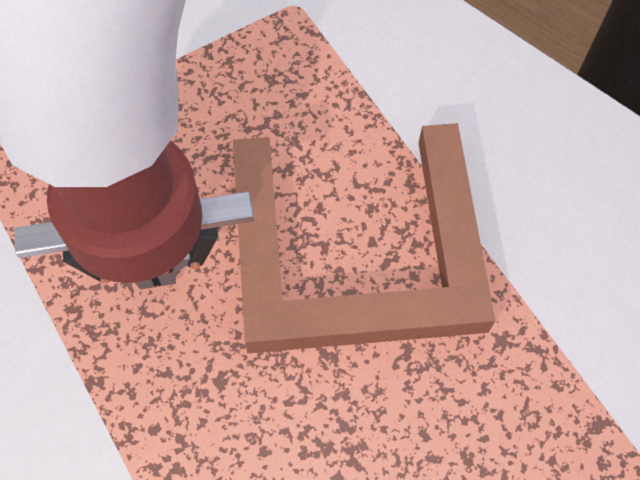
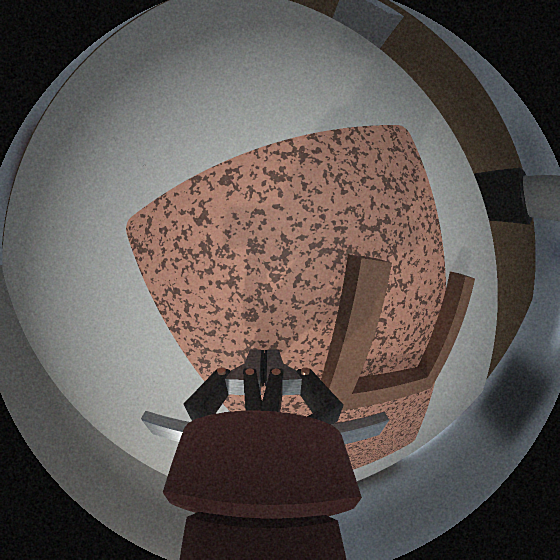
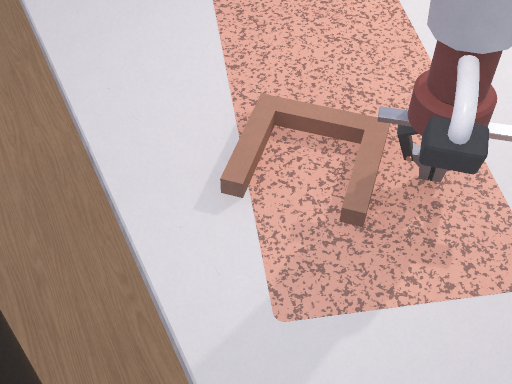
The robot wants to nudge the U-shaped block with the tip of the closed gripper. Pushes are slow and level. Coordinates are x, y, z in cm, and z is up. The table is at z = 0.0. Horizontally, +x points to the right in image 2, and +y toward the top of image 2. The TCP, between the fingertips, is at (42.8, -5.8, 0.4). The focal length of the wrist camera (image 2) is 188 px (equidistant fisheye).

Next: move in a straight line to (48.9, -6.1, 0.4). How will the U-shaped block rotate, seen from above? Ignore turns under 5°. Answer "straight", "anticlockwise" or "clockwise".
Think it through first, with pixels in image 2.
The push goes from (264, 357) to (353, 354).
In image 2, it goes mostly right.
The center of mass is at (401, 355). Projected to the push's height, it's at (398, 352).
The push's line passes through the center of mass.
Pushing right, through the center of mass, slides it with almost no turn.
Answer: straight

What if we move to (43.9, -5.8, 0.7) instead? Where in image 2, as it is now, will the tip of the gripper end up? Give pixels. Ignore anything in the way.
(281, 359)

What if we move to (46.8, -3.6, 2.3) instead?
(338, 342)
